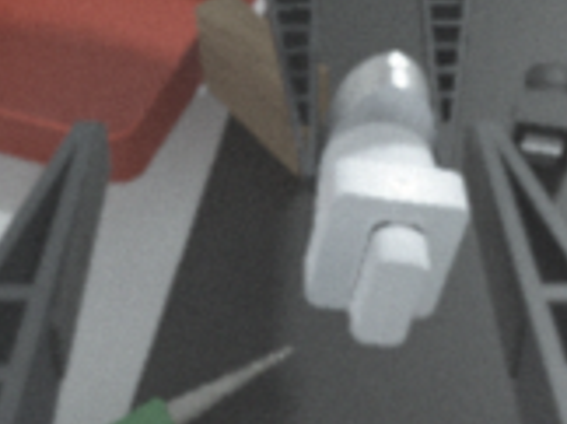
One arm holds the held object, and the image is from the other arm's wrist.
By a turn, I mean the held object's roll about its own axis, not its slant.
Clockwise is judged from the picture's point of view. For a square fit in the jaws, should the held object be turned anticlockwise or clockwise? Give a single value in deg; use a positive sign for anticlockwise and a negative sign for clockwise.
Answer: +14
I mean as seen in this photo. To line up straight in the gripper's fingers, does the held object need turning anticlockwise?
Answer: yes
